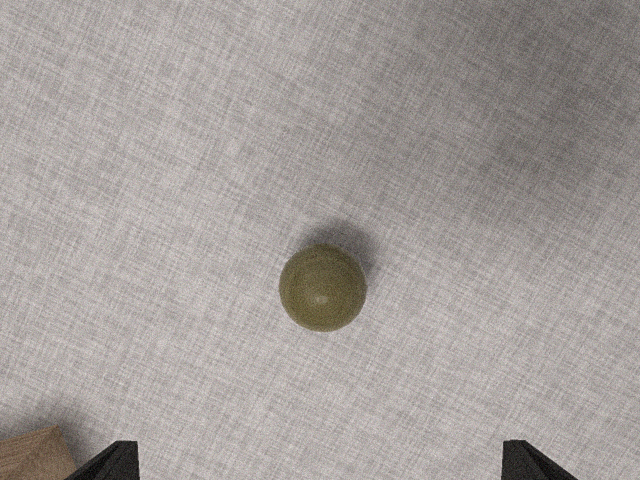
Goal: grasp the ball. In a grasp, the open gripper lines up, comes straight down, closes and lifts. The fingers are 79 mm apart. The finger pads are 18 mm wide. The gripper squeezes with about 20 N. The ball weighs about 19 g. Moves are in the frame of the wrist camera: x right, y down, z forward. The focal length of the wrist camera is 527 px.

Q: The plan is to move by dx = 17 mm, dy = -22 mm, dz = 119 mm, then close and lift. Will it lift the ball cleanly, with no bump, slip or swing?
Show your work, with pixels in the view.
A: Open fingertips: (269, 307) and (447, 307)
Their height above the table: 20 mm
Way in: clear.
The fingers overlap it by 20 mm from their tips.
Width at the pads: 38 mm
Once gripped, the pads press on it about 5° from head-on.
Weight: about 19 g
Center of mass: (323, 287), 9 mm horizontally from the middle of where it's gripped
The pads can hold that.
Answer: Yes.

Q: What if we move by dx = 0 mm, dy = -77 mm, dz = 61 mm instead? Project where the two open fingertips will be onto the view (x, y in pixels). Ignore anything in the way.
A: (202, 165) and (438, 165)
